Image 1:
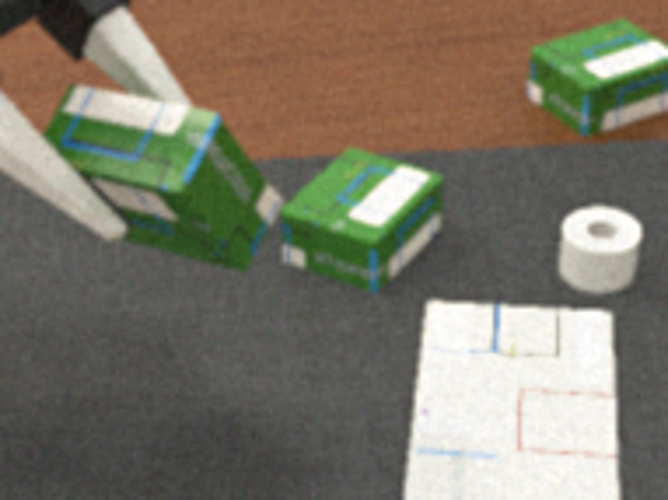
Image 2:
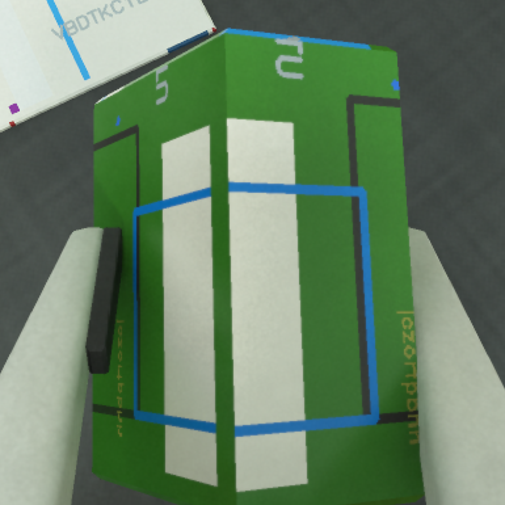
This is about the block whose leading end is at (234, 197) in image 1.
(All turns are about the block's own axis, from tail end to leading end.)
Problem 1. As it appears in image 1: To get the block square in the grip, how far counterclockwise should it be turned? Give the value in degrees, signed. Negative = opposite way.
-28
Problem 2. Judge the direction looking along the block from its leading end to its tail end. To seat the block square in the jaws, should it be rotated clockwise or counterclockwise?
Clockwise
